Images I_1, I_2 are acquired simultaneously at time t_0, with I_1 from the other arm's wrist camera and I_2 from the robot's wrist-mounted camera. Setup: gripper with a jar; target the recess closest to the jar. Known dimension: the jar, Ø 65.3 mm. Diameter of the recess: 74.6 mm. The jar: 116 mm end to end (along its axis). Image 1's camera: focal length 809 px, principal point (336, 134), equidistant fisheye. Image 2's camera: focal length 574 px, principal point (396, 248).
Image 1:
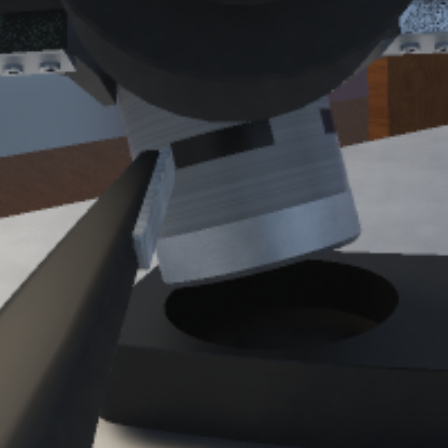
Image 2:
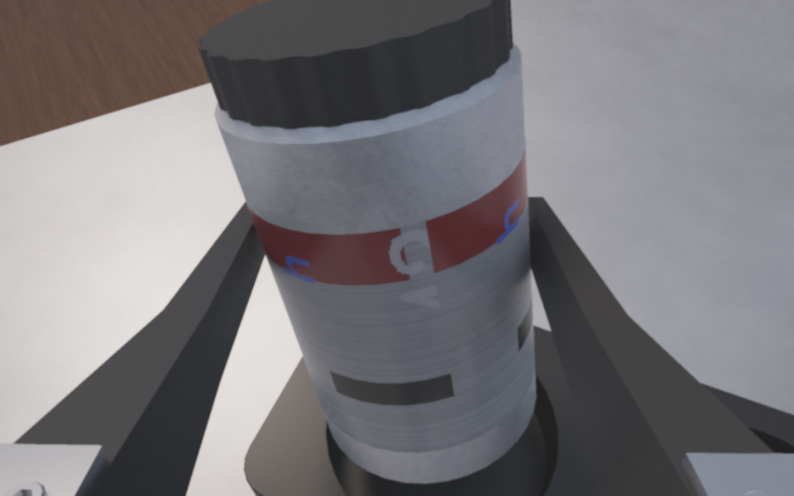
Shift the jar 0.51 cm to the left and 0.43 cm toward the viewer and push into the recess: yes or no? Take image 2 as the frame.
No. That move goes the wrong way. Tilt the jar's rear end 13° to the right and 14° toward the viewer, pivoting on its bottom. Shift the jar 0.51 cm to the right and 0.43 cm toward the viewer. Then push it straight in.
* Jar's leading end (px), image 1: (264, 261)
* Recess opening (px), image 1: (281, 298)
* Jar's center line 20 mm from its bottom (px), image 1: (248, 201)
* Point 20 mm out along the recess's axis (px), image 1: (278, 239)
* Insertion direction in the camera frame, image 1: [0.03, 0.98, 0.19]
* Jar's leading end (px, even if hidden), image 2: (429, 392)
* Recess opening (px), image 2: (441, 421)
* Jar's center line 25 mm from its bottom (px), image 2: (417, 334)
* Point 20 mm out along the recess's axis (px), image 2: (446, 395)
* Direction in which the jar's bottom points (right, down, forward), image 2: [0.17, 0.81, 0.57]
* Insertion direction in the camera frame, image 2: [-0.01, 0.63, 0.77]
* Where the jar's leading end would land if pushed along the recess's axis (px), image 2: (427, 406)
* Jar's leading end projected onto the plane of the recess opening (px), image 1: (265, 293)
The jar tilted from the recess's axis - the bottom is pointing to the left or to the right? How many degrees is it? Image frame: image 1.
12° right
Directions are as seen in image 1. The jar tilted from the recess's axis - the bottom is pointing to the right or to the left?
Right
